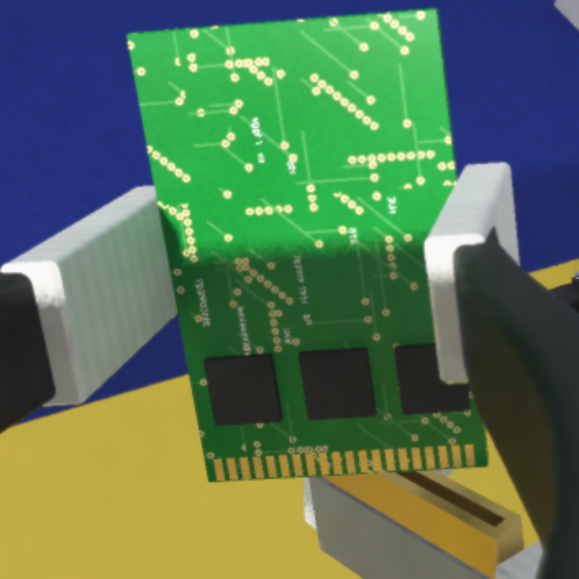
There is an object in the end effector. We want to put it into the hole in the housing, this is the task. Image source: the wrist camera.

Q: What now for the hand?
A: Twist the object 37.2° clockwise, as seen from its rear end. Move the object 8 mm right and 2 mm farther from the camera. Then push it straight in.
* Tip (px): (348, 472)
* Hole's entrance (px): (400, 469)
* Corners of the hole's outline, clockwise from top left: (314, 428), (324, 422), (505, 518), (495, 527)
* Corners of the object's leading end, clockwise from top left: (214, 476), (487, 461), (486, 467), (210, 483)
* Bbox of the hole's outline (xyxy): [314, 422, 505, 527]
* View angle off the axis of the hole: 56.0°
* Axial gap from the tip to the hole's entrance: 3 mm
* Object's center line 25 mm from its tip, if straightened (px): (326, 318)
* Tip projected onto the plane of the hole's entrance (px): (351, 488)
